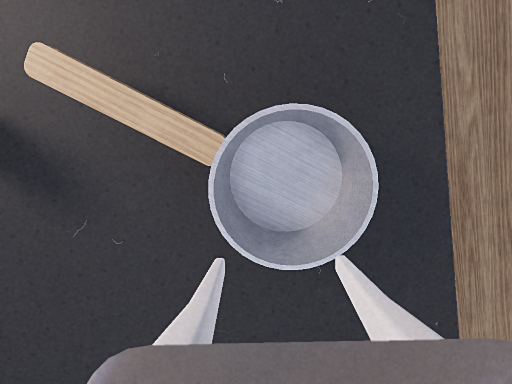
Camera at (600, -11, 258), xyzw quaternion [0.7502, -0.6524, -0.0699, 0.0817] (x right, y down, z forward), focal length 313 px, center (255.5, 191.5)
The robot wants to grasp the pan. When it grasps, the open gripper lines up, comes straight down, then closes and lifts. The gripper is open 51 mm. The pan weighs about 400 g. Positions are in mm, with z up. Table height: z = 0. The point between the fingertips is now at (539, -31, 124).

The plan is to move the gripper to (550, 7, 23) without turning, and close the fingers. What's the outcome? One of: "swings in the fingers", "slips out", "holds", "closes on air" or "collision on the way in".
holds

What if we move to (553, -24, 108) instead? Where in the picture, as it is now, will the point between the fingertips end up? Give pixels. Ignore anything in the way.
(268, 222)

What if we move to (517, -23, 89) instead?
(256, 272)

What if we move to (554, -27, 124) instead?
(276, 233)

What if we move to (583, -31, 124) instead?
(296, 170)
